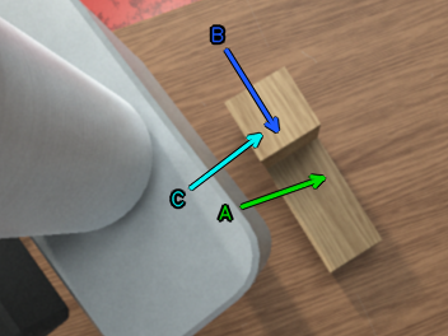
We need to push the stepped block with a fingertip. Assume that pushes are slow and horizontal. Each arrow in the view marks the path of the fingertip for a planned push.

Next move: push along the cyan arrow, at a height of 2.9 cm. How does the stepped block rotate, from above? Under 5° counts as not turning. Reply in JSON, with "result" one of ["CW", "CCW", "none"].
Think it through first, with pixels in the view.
The push goes from (191, 187) to (259, 135).
In the view, it goes mostly right.
The center of mass is at (294, 156).
The push's line passes above the center of mass.
Pushing right, above the center of mass, turns it clockwise.
Answer: {"result": "CW"}
